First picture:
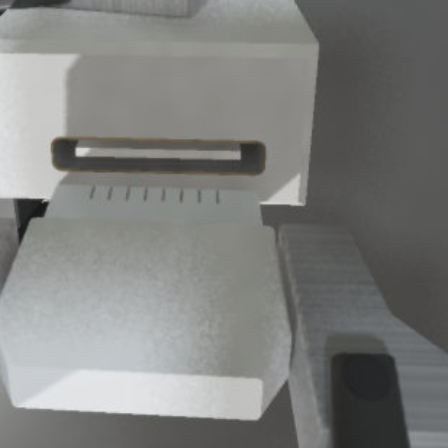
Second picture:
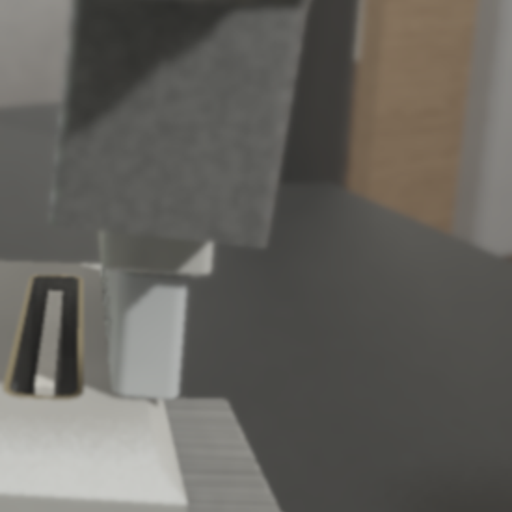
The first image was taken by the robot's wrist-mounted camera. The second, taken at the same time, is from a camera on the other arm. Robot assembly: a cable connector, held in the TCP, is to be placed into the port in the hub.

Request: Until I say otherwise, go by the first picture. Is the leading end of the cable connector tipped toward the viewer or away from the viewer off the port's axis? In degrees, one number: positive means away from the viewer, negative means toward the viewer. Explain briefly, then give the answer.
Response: Leading end at (155, 199)
30 mm back along its center line: (139, 349)
If it were straight, that would be at (144, 343)
The difference has a component of 6.9 px away from the viewer
At about 6.29 px/mm, that's 6.9 / 6.29 = 1.1 mm
Its back end leans asin(1.1 / 30) = 2° that way, so its leading end points toward the viewer
So: -2

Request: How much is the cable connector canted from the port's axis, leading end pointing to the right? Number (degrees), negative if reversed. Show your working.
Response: Leading end at (155, 199)
30 mm back along its center line: (139, 349)
If it were straight, that would be at (144, 343)
The difference has a component of 4.7 px to the left
At about 8.02 px/mm, that's 4.7 / 8.02 = 0.6 mm
Its back end leans asin(0.6 / 30) = 1° that way, so its leading end points to the right
So: 1

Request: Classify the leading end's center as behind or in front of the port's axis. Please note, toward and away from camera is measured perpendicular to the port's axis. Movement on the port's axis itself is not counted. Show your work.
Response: The first picture: leading end at (155, 199), port at (157, 156)
The second picture: leading end at (131, 321), port at (51, 323)
Let g be the gap along the axis, d the offset away from the first picture's camera, and s the offset to the right in the first picture
s ≈ 0.3 mm
In the first picture it looks 7.3 mm out along the axis: 0.51 g + 0.86 d = 7.3
In the second picture it looks 0.4 mm out along the axis: 0.94 g - 0.03 d + 0.33 s = 0.4
Solving: g = 0.6 mm, d = 8.1 mm
So: Behind

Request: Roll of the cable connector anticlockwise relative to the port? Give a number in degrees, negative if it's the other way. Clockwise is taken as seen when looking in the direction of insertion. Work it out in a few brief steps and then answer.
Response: Across its leading end, its midline runs from (55, 196) to (258, 203)
Matched to the port, that would run from (55, 196) to (258, 203)
So it's rolled about 0°
So: 0
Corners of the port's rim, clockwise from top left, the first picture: (53, 139), (263, 143), (261, 173), (55, 168)
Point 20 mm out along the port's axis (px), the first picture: (151, 233)
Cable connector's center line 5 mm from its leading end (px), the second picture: (134, 274)
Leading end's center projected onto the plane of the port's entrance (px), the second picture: (131, 327)
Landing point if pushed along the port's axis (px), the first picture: (155, 197)
